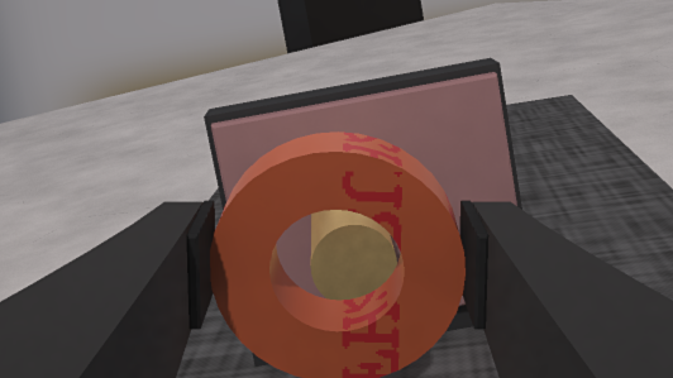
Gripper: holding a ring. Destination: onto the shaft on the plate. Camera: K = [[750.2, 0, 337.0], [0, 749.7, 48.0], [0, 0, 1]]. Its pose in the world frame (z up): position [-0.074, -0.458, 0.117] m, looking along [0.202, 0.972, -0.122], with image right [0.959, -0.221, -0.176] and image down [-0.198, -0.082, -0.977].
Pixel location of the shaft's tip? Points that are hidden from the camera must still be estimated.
[354, 266]
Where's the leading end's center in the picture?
[338, 244]
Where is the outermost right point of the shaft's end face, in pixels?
[397, 261]
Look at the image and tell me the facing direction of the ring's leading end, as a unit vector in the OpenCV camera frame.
[0.03, -0.23, 0.97]
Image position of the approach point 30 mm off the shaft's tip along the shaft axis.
[363, 336]
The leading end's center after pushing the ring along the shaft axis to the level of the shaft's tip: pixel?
[332, 170]
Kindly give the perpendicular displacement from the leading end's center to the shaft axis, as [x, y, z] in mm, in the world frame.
[0.8, -0.2, -21.9]
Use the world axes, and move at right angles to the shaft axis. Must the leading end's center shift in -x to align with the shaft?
no
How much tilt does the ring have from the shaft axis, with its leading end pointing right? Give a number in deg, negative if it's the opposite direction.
4
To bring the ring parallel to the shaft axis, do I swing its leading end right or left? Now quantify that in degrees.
left, 4 degrees
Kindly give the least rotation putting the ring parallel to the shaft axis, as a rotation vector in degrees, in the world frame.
[-6, 1, 5]
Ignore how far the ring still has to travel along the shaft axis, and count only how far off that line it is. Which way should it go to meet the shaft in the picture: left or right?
Right
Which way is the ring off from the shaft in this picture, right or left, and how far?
Left, 2 mm
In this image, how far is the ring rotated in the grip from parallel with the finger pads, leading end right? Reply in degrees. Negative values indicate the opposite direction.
2
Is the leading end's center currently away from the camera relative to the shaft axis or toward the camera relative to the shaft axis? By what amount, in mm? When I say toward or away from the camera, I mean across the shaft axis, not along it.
toward, 22 mm
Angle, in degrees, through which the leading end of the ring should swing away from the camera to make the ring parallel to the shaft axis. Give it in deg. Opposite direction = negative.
6
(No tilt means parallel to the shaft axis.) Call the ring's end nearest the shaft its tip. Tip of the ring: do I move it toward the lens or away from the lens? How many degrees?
Away from the lens, 6°
